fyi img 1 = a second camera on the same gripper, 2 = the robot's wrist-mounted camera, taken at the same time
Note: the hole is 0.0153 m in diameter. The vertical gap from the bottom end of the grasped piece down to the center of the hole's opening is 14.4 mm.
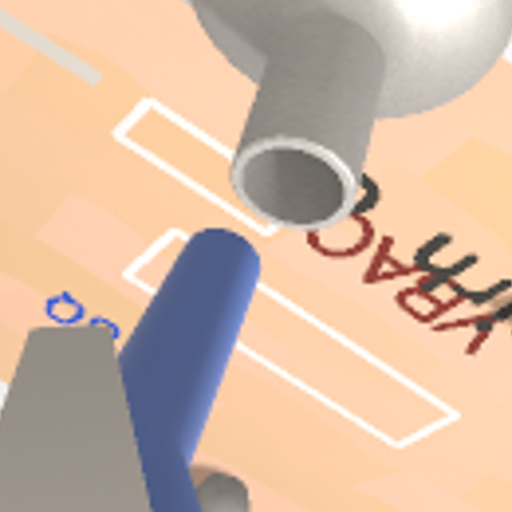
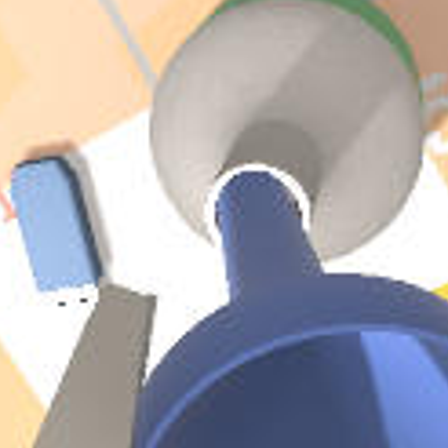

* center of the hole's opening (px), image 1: [292, 187]
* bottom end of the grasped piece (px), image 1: [221, 262]
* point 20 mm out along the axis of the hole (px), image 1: [262, 290]
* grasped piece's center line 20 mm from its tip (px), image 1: [180, 348]
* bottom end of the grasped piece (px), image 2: [252, 202]
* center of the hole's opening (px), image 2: [257, 215]
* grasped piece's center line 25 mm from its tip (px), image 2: [273, 274]
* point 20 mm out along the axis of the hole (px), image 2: [242, 258]
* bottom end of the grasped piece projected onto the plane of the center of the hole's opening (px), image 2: [262, 175]
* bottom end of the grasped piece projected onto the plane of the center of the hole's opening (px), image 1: [245, 190]
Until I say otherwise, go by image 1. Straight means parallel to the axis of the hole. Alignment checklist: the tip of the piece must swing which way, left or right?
left
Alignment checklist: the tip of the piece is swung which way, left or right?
right
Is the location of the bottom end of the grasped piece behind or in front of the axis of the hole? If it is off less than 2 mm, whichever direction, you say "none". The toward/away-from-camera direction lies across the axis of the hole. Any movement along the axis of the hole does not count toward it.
behind
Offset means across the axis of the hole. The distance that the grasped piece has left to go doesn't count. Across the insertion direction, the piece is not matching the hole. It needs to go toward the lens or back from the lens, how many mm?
Toward the lens, 3.6 mm.
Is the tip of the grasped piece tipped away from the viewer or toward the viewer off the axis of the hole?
away
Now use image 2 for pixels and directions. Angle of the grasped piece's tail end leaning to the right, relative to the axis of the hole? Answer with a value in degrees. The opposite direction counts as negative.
14.4
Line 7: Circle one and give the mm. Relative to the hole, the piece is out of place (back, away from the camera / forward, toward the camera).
Forward, toward the camera, 7.2 mm
